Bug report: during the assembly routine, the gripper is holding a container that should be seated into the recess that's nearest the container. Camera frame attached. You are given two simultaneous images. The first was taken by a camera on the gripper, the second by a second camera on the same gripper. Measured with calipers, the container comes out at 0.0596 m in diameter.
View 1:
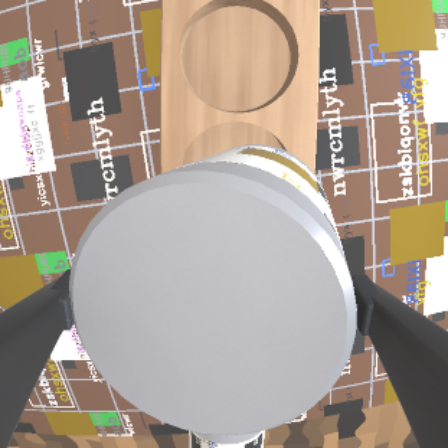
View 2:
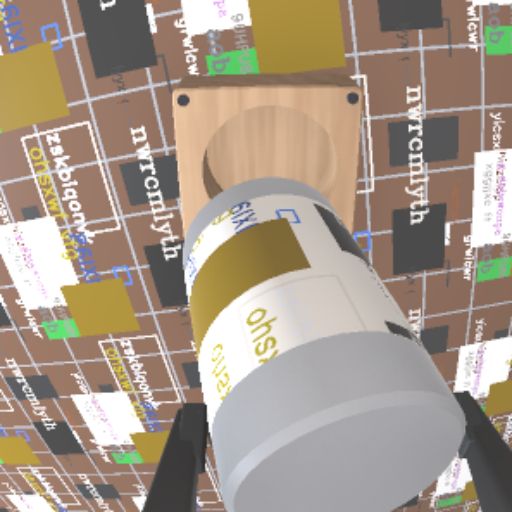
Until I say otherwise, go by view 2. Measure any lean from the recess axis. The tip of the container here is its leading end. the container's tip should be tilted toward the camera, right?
no
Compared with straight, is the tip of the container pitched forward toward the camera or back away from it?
The tip is pitched forward toward the camera.
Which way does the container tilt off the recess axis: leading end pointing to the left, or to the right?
Left
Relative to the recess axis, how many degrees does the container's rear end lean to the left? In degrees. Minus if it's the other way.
-10
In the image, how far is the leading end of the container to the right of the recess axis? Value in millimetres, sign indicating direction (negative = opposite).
-6.0
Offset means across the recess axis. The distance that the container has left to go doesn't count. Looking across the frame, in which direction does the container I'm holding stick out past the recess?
To the left.
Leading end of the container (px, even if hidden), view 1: [256, 216]
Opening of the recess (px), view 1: [236, 180]
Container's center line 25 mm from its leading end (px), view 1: [248, 231]
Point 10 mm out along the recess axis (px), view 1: [236, 183]
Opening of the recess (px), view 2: [270, 172]
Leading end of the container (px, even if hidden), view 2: [262, 248]
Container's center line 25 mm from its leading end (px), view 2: [278, 290]
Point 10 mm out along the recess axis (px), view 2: [271, 179]
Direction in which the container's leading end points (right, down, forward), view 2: [-0.21, -0.55, 0.81]
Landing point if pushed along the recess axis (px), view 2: [259, 172]
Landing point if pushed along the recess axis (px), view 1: [246, 180]
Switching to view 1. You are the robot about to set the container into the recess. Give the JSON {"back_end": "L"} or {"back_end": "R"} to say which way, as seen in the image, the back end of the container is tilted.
{"back_end": "L"}
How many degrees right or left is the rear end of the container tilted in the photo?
11° left.
